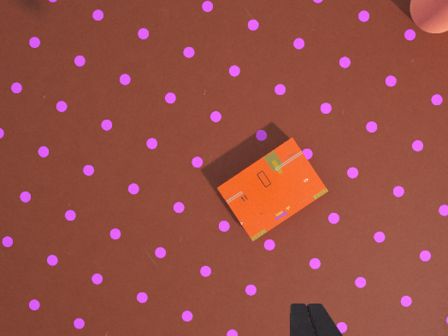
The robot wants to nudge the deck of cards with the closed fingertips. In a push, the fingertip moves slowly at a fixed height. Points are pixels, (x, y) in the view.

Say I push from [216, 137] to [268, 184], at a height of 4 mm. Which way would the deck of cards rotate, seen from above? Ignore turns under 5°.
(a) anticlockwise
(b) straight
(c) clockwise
b
